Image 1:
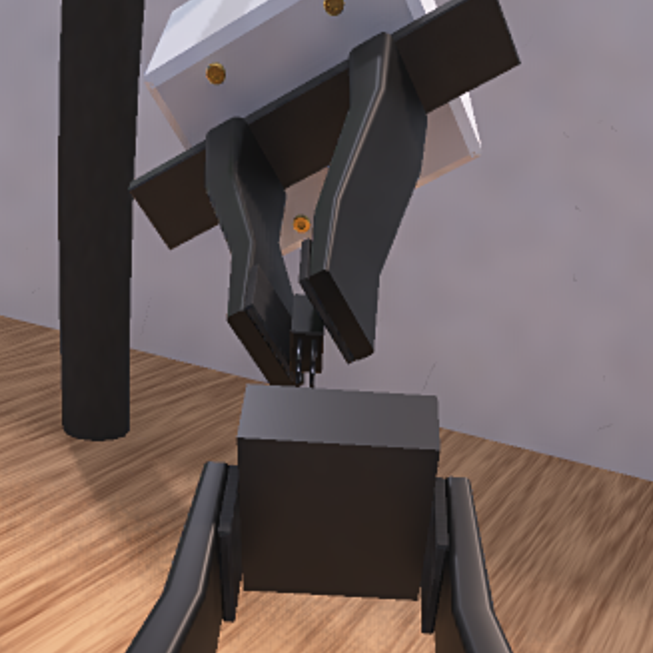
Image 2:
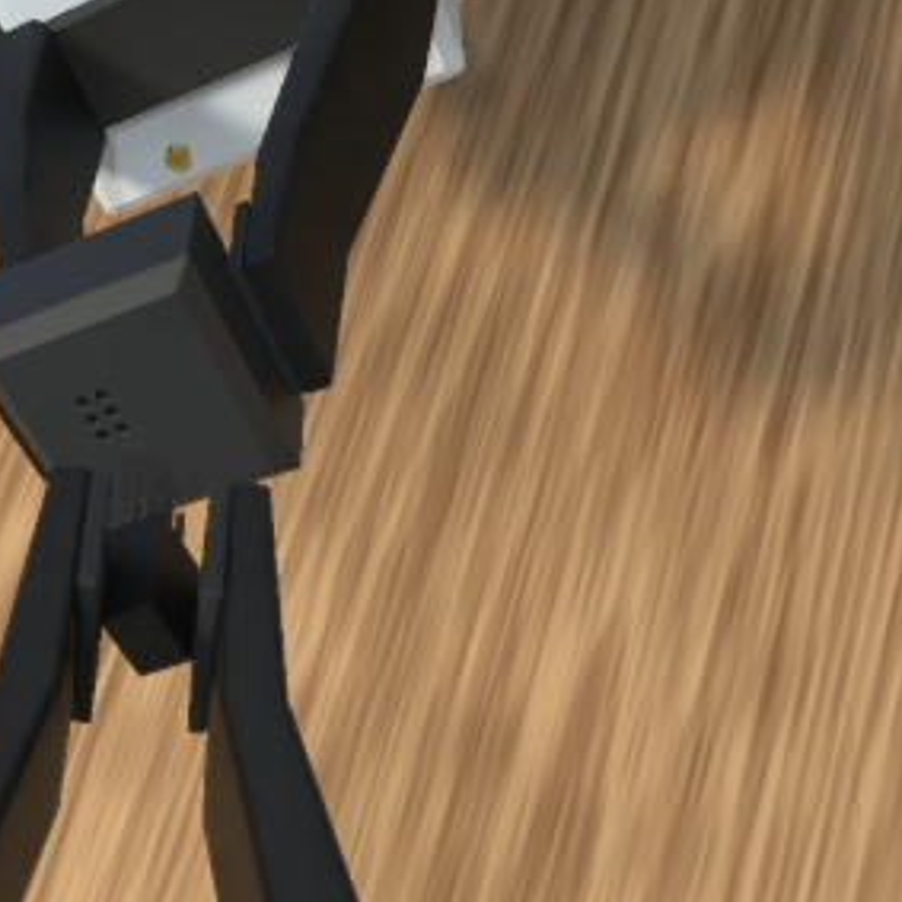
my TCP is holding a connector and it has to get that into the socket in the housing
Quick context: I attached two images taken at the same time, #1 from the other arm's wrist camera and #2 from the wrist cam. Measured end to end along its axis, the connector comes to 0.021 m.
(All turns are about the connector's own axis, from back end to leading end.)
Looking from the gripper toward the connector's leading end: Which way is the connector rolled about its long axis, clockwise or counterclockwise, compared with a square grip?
counterclockwise
